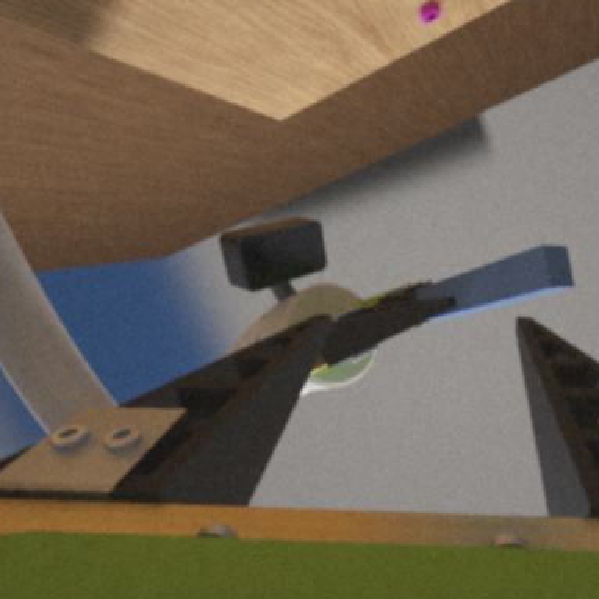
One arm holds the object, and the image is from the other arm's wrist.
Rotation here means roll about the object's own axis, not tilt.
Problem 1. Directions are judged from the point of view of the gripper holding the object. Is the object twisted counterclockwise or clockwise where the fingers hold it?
Counterclockwise
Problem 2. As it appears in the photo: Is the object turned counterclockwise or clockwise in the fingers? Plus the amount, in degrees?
16 degrees clockwise
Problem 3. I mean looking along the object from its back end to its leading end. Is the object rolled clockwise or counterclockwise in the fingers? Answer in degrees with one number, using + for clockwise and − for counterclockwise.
-16
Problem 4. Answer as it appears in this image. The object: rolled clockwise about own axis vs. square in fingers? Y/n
Yes
